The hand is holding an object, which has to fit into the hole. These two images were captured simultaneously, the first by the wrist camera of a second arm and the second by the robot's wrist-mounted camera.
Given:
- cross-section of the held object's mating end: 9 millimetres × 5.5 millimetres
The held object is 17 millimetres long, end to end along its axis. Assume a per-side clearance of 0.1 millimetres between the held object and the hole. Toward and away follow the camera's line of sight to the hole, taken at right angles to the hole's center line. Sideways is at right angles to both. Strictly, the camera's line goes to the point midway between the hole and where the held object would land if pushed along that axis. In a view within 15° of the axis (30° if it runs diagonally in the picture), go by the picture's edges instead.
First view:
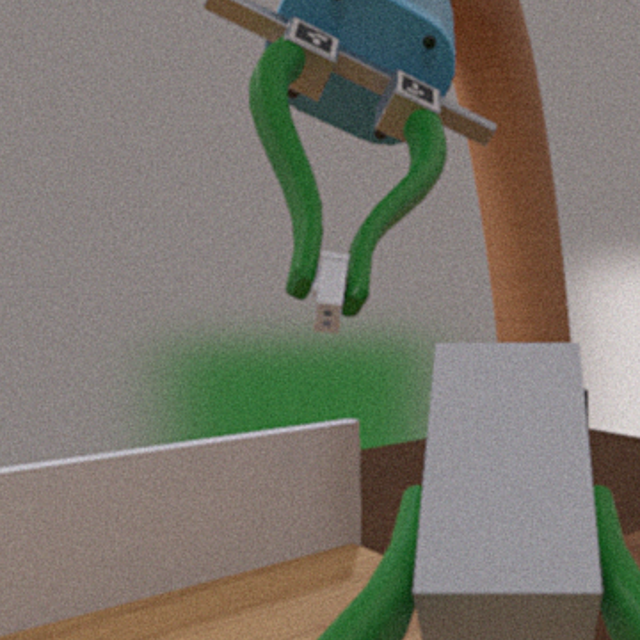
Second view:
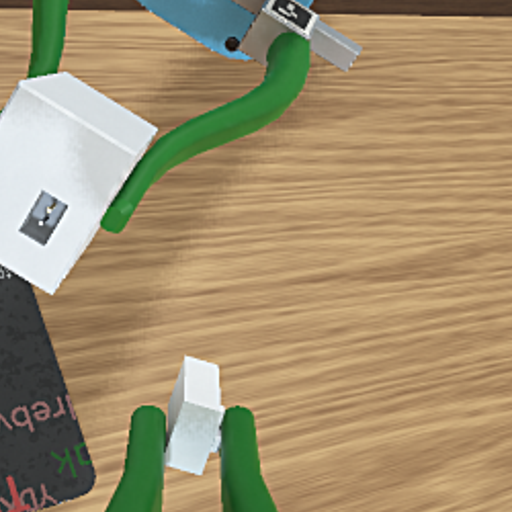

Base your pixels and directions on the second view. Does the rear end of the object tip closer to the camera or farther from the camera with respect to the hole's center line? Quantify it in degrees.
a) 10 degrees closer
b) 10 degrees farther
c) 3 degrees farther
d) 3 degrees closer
c
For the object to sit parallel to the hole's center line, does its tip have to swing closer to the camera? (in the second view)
no
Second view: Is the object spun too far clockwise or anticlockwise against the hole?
anticlockwise
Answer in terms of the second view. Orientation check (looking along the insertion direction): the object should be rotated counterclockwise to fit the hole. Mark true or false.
False
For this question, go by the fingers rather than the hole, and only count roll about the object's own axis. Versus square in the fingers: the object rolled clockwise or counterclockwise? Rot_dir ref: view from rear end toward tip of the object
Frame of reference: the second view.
clockwise
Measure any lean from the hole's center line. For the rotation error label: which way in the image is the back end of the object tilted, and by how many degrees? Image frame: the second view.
Right, 4°
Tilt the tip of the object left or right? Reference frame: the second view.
Right
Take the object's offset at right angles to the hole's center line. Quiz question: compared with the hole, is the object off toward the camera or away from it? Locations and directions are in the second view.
Away from it
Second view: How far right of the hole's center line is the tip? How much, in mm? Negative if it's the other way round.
+36
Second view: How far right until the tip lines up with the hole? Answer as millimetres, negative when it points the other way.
-36
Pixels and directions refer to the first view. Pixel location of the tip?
(327, 318)
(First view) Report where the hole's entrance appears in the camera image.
(487, 411)
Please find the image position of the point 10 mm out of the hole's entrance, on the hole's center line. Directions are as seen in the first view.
(488, 372)
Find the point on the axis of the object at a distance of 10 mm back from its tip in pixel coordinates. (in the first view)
(331, 289)
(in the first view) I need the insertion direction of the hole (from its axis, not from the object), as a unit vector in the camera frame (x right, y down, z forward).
[0.01, 0.70, -0.72]
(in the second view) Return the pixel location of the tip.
(193, 384)
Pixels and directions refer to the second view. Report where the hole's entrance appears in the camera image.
(43, 218)
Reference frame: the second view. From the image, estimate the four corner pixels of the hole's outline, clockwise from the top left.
(42, 189), (68, 205), (44, 246), (18, 231)
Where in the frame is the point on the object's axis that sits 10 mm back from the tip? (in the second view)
(192, 414)
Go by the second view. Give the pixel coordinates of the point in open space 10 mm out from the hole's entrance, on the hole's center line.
(31, 229)
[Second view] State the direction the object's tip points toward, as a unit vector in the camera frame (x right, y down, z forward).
[0.00, -0.28, 0.96]
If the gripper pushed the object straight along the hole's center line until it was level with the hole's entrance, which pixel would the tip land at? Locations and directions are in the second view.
(199, 328)
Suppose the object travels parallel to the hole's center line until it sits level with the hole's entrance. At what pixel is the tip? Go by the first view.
(303, 420)
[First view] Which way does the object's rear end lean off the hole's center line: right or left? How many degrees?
4 degrees left
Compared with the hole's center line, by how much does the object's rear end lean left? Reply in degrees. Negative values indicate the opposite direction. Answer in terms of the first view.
+4
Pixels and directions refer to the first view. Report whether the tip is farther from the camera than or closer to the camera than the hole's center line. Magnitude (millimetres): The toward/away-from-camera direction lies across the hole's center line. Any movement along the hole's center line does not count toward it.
9 mm farther
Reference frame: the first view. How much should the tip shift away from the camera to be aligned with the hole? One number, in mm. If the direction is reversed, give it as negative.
-9
